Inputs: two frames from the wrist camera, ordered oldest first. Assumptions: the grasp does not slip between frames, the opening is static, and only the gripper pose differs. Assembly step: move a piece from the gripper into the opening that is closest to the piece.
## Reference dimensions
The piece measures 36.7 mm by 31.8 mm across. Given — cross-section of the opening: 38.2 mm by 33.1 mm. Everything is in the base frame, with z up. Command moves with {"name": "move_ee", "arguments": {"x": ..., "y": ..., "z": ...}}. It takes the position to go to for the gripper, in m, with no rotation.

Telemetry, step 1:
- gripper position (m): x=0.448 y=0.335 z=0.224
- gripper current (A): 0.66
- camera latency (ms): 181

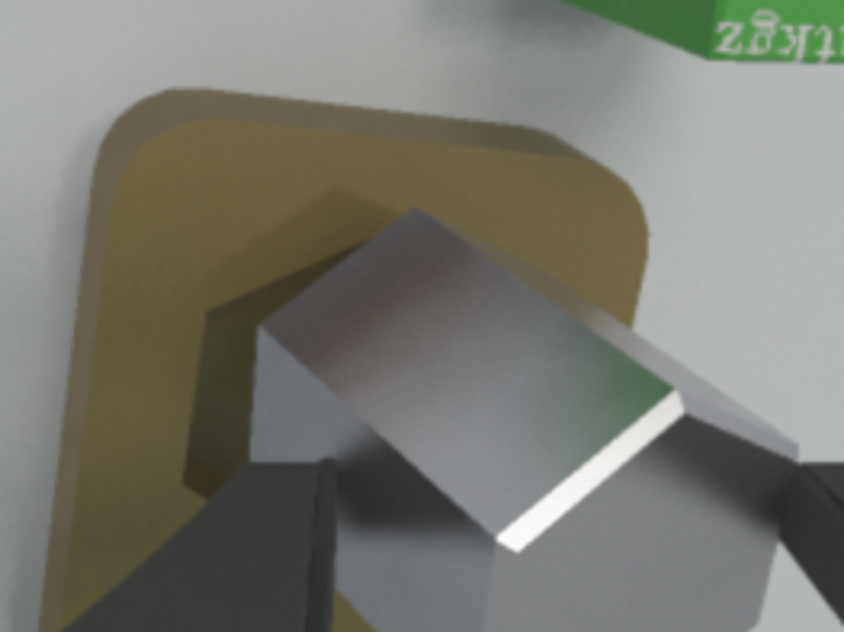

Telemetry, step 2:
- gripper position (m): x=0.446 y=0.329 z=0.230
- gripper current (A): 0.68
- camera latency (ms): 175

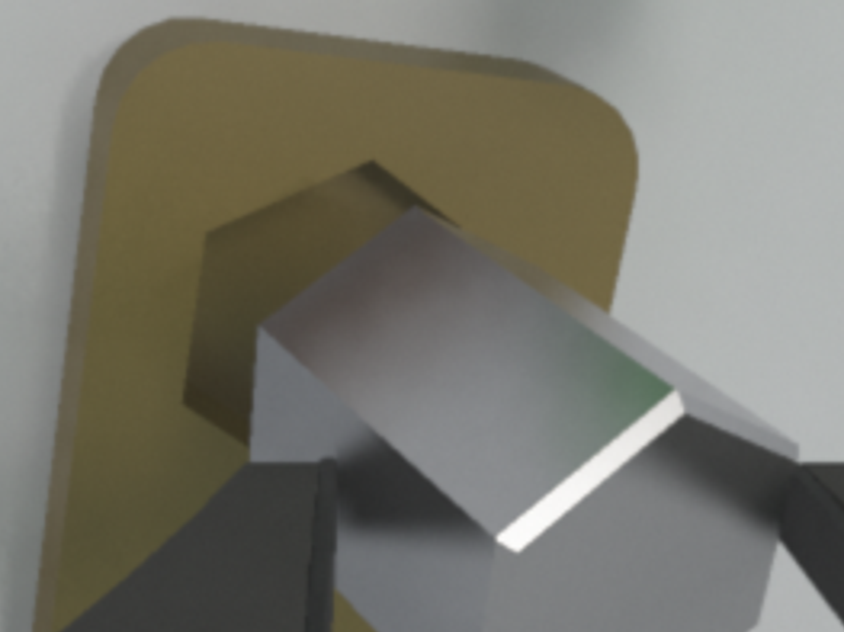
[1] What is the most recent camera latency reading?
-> 175 ms
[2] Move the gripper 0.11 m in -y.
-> {"name": "move_ee", "arguments": {"x": 0.446, "y": 0.219, "z": 0.230}}
